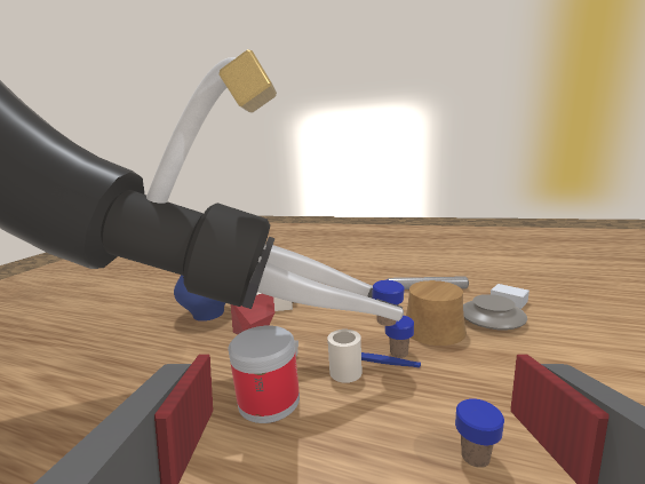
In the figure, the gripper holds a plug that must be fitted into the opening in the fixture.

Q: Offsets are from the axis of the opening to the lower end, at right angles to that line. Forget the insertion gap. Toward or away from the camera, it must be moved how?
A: Toward the camera
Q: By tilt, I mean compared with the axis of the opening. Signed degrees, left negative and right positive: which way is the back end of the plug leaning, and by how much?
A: +2.7°
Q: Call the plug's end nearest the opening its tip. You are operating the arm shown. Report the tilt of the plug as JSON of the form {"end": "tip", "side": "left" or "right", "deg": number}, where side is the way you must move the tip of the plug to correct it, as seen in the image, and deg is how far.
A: {"end": "tip", "side": "right", "deg": 2.7}
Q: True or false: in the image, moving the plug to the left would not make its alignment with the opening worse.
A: True
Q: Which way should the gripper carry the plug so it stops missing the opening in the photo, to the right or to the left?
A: It should carry it to the left.
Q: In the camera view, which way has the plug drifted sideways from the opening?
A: To the right
